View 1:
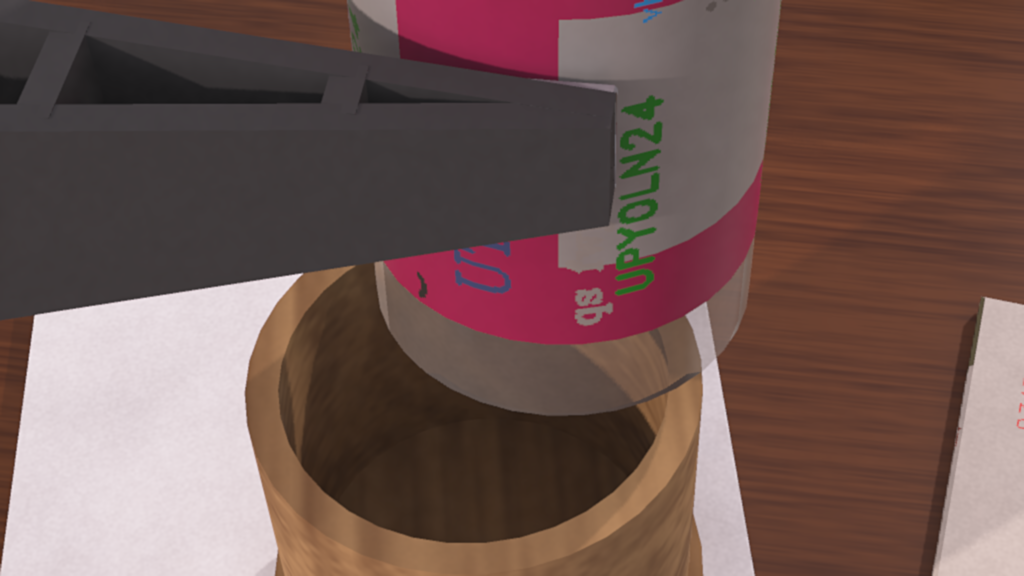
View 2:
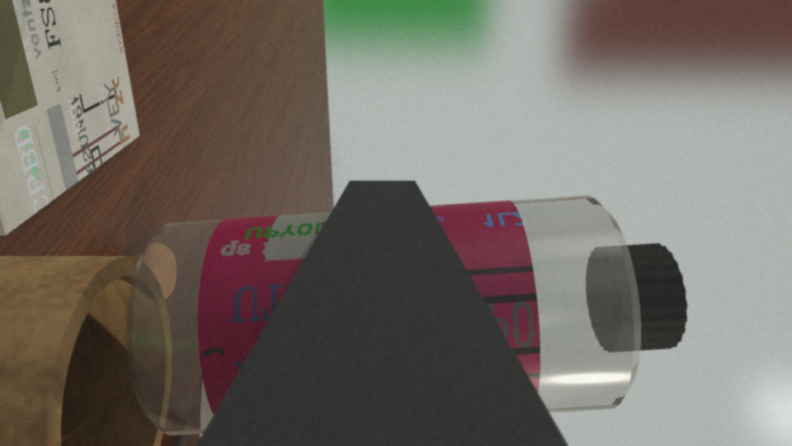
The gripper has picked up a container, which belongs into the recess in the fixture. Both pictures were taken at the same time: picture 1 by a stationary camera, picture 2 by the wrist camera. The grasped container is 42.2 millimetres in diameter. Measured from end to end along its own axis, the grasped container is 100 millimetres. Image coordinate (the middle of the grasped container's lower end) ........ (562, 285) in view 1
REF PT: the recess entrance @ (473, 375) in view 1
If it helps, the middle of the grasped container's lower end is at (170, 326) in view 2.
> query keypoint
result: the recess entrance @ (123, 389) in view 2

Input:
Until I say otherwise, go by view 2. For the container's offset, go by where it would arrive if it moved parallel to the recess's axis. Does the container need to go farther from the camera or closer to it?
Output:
Closer to the camera, by 0.7 mm.

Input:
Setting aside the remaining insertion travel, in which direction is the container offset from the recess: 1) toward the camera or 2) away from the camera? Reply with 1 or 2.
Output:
2

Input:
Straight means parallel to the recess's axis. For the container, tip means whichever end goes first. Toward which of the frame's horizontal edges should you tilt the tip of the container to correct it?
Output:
Toward the top edge

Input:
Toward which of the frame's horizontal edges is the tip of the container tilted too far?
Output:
Toward the bottom edge

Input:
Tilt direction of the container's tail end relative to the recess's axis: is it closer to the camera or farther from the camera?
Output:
closer

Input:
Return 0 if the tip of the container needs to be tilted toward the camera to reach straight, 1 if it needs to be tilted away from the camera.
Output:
0

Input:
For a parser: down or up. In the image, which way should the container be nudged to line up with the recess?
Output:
down

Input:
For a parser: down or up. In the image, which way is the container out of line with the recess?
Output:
up
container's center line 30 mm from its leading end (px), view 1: (563, 81)
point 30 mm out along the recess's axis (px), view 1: (459, 199)
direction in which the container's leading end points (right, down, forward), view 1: [0.02, 0.69, 0.72]
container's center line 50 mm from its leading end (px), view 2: (415, 310)
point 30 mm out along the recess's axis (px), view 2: (275, 388)
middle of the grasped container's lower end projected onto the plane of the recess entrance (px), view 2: (131, 326)
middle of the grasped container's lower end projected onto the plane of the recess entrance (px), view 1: (563, 328)
